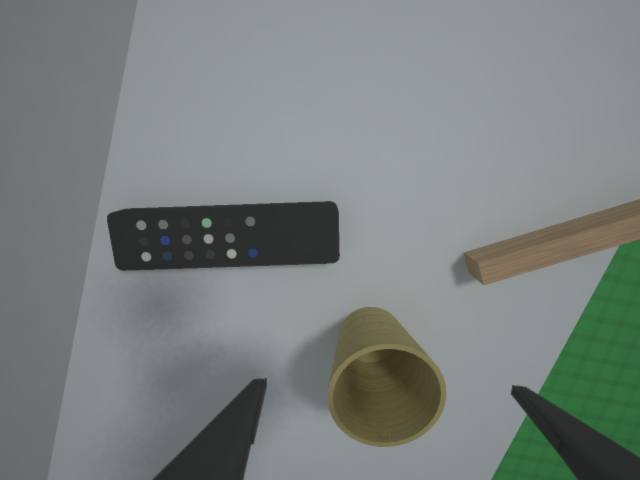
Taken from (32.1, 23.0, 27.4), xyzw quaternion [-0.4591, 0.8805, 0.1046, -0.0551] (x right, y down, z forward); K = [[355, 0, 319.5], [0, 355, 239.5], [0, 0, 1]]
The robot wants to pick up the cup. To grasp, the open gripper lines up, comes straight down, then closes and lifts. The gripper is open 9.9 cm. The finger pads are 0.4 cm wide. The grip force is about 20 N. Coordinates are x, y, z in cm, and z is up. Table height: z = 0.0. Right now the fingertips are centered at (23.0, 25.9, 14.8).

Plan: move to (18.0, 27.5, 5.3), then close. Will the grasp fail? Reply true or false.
false
